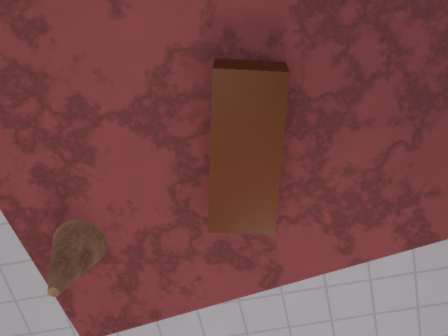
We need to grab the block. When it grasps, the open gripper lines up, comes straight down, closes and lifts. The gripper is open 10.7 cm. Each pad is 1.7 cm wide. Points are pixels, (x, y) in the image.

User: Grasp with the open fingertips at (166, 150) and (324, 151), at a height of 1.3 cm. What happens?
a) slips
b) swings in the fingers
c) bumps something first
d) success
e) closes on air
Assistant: d
